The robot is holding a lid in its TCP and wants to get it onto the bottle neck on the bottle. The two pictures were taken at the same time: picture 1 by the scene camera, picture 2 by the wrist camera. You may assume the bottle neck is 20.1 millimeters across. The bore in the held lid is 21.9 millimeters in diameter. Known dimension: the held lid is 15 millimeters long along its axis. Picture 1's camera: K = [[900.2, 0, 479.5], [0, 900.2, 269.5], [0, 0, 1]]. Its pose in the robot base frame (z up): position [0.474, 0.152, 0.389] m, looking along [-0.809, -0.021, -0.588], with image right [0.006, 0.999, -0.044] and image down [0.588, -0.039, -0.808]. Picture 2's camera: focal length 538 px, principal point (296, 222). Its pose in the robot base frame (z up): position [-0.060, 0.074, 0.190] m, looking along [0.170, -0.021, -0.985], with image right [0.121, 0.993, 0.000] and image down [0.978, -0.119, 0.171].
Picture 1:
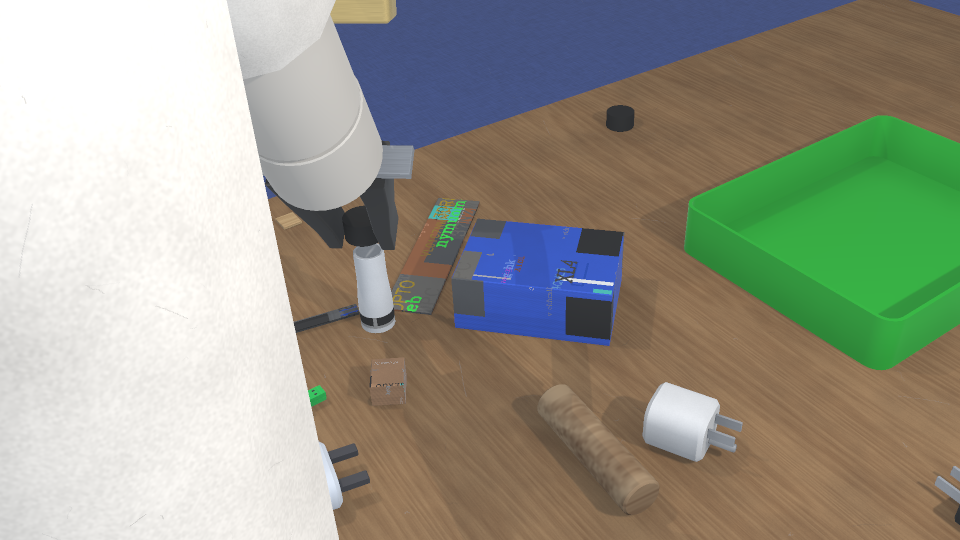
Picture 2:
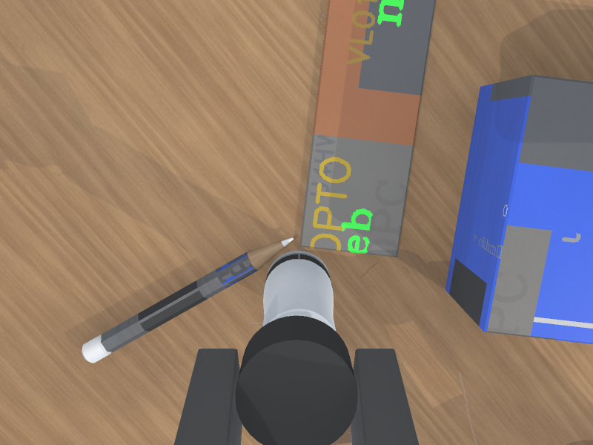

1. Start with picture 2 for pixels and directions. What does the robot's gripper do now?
It's lined up and straight, so guide it straight on.

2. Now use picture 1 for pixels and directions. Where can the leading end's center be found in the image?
(365, 235)

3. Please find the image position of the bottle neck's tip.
(368, 250)

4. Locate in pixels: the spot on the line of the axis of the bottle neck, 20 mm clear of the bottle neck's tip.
(364, 224)

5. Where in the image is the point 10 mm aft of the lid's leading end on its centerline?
(363, 222)

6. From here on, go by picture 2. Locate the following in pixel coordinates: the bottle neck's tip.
(298, 347)

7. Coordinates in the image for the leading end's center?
(296, 367)

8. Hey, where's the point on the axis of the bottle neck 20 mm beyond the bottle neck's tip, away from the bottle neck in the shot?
(299, 383)

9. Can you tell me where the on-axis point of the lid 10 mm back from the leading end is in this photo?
(296, 387)

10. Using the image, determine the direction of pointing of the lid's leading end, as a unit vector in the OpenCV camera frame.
[0.00, -0.17, 0.99]

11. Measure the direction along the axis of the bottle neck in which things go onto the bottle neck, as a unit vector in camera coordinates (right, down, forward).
[0.00, -0.17, 0.99]

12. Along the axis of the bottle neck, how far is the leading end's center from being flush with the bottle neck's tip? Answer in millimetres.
11.7 mm

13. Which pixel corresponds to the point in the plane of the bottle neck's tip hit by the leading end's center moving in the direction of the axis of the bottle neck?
(296, 347)

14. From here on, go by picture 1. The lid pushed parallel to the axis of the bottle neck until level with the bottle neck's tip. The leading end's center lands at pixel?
(367, 250)

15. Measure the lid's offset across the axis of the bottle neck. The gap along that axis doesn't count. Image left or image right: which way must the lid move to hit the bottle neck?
Image right

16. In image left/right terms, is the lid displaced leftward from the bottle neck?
Yes
